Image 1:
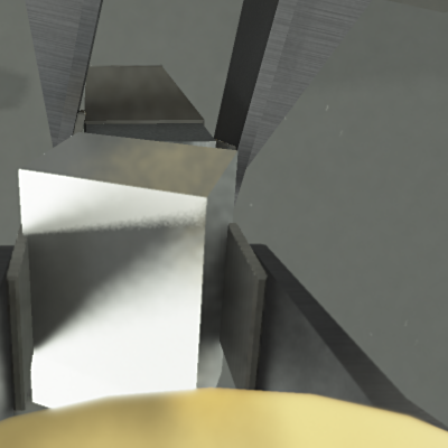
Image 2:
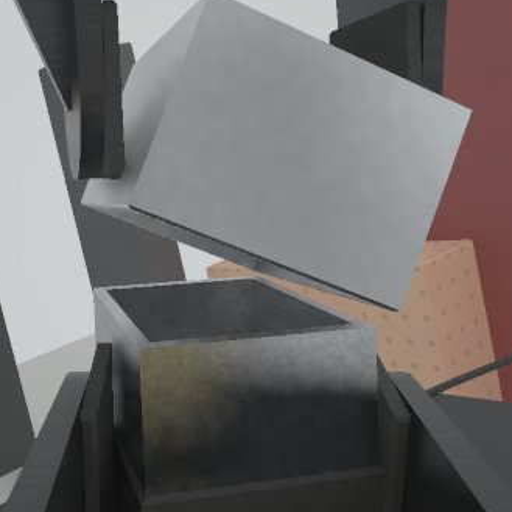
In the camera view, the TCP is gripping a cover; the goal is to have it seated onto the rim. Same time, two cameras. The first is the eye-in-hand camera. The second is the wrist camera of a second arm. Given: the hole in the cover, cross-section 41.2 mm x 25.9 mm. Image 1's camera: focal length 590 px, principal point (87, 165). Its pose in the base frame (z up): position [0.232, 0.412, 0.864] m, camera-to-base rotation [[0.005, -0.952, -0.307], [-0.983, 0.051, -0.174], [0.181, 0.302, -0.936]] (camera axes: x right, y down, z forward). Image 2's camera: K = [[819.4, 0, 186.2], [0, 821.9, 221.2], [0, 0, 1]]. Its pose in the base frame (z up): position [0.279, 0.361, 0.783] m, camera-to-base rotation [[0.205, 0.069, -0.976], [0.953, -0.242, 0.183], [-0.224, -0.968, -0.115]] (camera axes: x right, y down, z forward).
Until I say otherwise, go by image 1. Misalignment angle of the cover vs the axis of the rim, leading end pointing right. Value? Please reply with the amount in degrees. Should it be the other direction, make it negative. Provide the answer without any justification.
24
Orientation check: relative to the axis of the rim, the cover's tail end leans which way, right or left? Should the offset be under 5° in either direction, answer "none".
left
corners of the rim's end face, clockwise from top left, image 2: (92, 287), (257, 275), (375, 326), (138, 349)
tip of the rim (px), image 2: (210, 304)
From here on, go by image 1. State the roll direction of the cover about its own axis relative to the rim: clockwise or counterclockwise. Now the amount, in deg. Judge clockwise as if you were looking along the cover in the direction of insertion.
0°
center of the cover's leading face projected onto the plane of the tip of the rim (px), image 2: (212, 304)
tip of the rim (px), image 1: (148, 238)
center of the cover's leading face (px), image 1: (151, 253)
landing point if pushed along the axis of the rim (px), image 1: (148, 237)
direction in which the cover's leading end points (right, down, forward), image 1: [0.41, -0.32, 0.85]
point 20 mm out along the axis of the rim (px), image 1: (160, 289)
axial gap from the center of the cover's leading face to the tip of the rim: 6.9 mm
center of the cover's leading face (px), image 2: (209, 248)
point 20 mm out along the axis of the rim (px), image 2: (204, 139)
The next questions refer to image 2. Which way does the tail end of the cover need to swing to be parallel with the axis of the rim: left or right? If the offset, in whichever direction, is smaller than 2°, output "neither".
left
